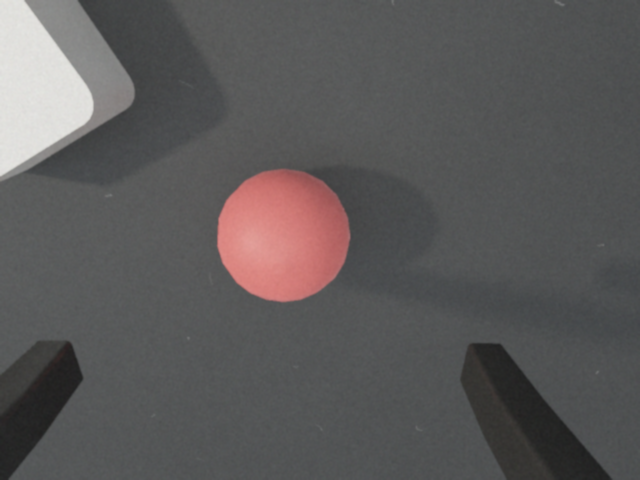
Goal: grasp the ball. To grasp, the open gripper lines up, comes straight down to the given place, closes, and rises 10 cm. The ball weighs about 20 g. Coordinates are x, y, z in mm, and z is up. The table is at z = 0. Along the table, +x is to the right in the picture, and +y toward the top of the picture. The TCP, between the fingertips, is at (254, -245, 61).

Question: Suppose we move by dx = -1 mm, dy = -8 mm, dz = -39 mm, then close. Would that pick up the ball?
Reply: No

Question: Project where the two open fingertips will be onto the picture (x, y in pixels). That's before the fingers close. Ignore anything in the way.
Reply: (146, 294) and (418, 296)

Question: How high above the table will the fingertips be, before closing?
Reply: 23 mm
